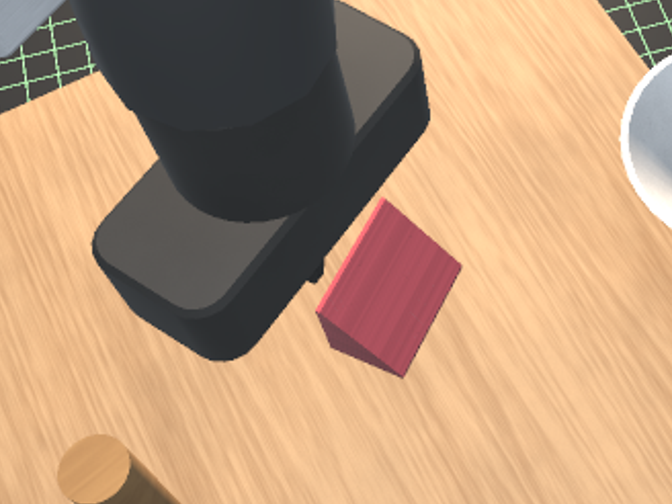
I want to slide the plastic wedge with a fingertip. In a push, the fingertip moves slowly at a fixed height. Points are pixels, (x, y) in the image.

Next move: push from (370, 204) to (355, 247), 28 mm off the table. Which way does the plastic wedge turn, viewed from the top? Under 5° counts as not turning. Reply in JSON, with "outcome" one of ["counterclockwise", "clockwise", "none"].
{"outcome": "none"}
